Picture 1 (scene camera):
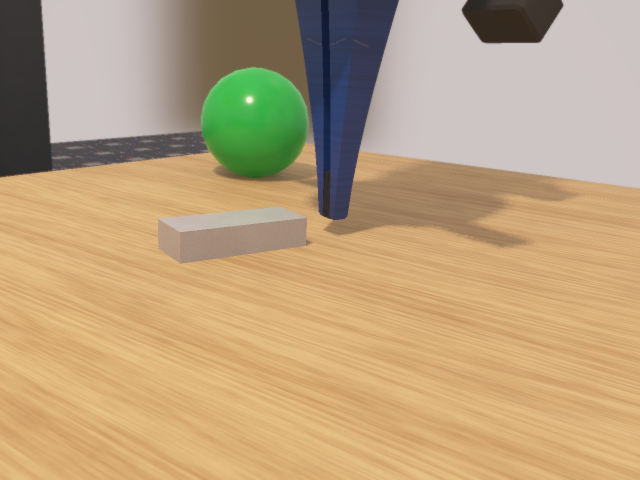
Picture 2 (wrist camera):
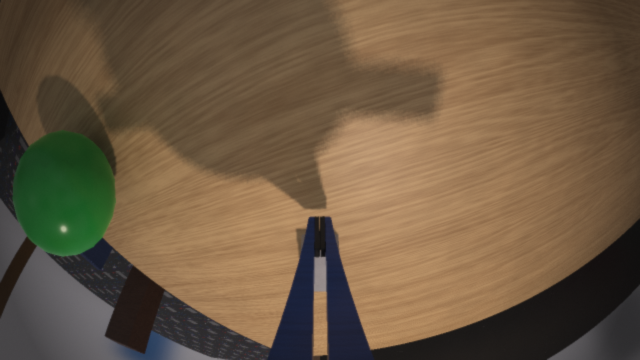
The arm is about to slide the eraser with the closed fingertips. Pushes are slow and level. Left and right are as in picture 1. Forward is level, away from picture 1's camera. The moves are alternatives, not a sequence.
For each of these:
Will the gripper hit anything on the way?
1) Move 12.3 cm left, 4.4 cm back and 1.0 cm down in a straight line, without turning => Yes.
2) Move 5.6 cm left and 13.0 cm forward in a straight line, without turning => Yes.
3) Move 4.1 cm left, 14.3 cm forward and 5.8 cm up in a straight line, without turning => Yes.
